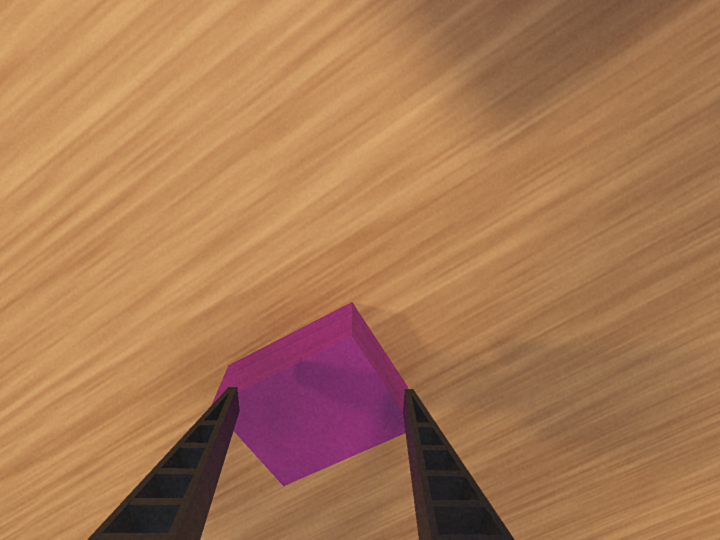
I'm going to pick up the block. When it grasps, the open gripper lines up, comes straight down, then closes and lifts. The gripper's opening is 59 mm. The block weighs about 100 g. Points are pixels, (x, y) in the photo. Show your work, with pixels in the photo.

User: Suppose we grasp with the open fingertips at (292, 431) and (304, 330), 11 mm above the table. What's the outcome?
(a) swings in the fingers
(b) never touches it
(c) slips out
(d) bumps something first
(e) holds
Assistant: Way in: a finger hits the block at (276, 463).
Answer: d
